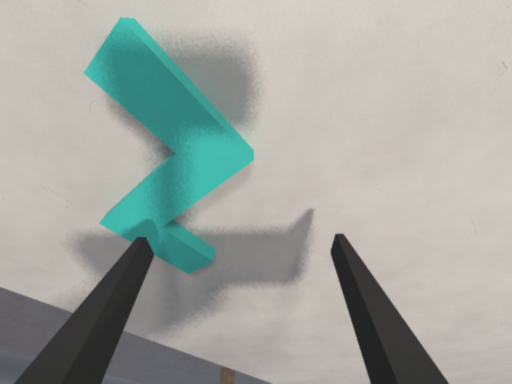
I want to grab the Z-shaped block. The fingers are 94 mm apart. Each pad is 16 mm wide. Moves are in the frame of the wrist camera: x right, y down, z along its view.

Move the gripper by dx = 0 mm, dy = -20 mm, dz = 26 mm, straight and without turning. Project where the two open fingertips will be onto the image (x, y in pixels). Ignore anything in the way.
(169, 204) and (318, 201)

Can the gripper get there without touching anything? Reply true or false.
false

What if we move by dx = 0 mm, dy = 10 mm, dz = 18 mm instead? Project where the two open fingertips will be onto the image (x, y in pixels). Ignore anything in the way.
(164, 254) and (322, 252)

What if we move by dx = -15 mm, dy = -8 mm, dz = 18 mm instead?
(140, 223) and (297, 221)
